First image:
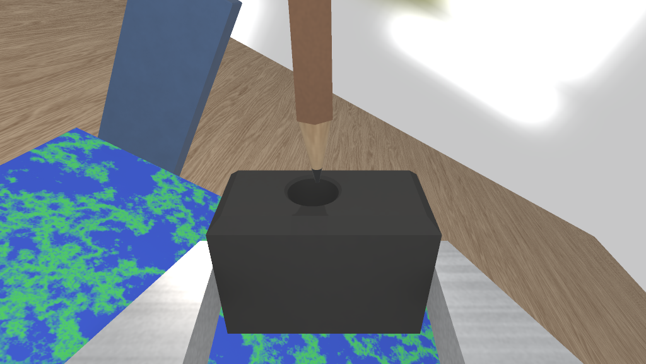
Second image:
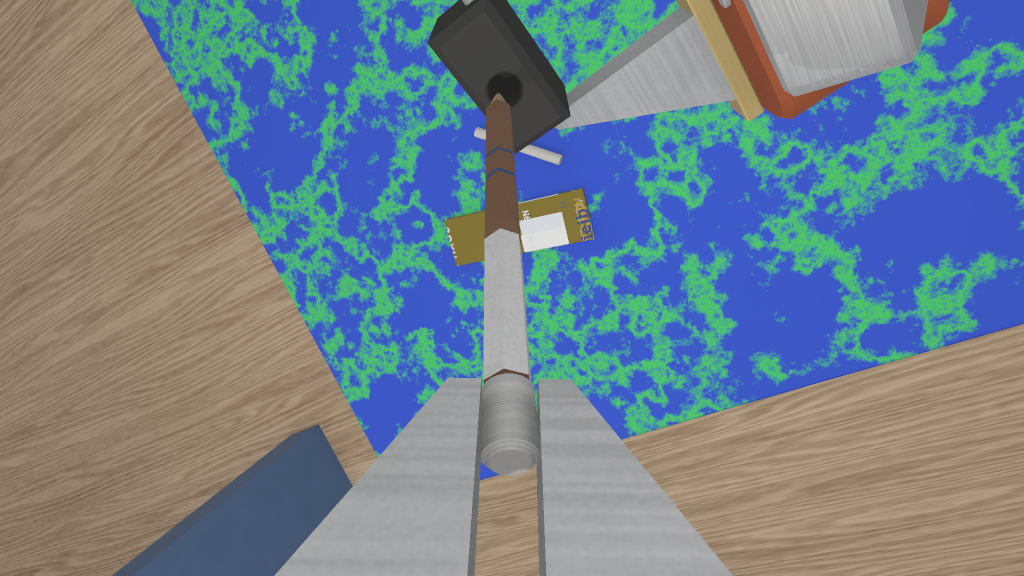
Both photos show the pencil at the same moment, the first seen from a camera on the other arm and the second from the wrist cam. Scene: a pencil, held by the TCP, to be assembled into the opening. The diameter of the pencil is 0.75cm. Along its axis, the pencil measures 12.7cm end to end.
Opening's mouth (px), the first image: x=313, y=189
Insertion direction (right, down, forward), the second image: [0.00, -0.62, 0.78]

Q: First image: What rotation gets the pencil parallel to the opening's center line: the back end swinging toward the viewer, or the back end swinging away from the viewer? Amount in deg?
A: Away, 1°
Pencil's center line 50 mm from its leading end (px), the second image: x=500, y=172
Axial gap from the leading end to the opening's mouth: 0.6 mm
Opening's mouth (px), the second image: x=504, y=91
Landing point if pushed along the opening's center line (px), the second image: x=498, y=92
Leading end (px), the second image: x=498, y=93
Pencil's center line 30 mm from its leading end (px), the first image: x=310, y=26

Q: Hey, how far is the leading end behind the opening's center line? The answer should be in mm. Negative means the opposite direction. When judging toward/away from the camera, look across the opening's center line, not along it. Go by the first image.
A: +1.8

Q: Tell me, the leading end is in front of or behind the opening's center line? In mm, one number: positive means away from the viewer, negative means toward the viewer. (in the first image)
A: +1.8

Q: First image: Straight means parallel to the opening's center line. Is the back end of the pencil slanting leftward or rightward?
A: It slants leftward.
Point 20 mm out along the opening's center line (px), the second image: x=504, y=117
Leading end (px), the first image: x=317, y=182
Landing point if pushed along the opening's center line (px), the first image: x=317, y=184
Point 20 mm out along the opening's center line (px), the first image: x=311, y=92

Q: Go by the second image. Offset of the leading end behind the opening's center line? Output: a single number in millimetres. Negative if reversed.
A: +0.5
